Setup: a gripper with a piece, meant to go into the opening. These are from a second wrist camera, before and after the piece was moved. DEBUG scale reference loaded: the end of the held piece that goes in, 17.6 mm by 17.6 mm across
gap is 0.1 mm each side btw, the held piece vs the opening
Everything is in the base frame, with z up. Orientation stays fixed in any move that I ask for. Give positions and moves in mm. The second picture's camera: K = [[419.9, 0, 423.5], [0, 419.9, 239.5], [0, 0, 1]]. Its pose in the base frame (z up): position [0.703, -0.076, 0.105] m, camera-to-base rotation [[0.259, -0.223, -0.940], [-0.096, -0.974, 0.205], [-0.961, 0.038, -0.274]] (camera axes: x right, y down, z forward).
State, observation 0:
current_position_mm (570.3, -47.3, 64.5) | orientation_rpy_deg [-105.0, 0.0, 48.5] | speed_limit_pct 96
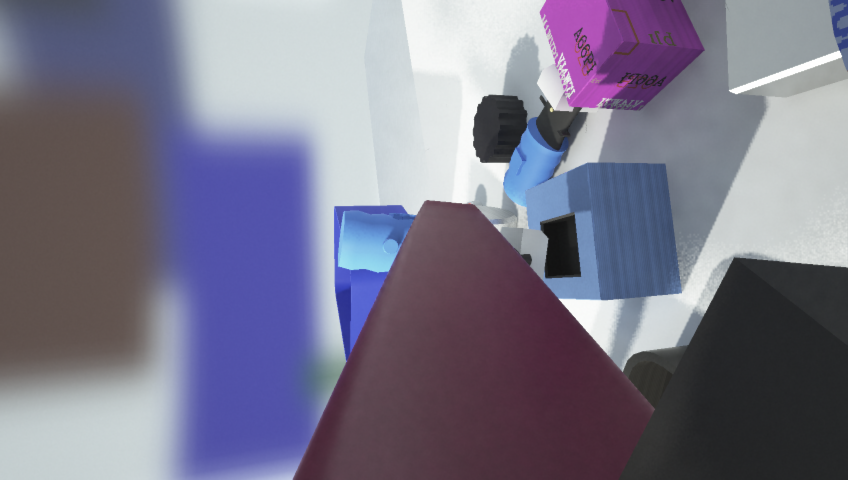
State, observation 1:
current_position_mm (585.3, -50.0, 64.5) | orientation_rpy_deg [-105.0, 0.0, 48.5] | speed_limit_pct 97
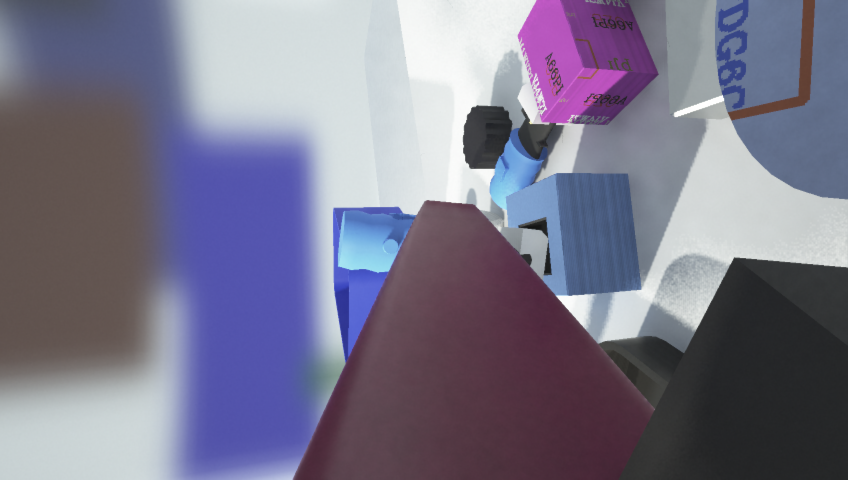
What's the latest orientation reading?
[-105.0, 0.0, 48.5]
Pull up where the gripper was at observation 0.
(570.3, -47.3, 64.5)
